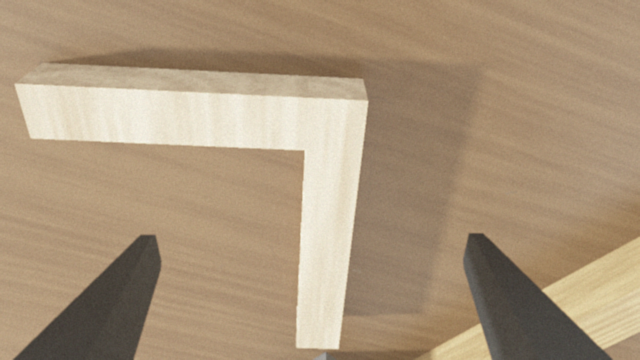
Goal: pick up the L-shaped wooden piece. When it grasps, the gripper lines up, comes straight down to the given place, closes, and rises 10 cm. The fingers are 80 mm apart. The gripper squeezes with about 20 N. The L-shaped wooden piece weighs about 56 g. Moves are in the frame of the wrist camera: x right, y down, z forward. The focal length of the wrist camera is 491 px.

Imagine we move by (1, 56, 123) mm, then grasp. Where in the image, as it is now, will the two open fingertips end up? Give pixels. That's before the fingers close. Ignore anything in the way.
(240, 324) and (396, 323)

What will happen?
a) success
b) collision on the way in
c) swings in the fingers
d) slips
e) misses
a
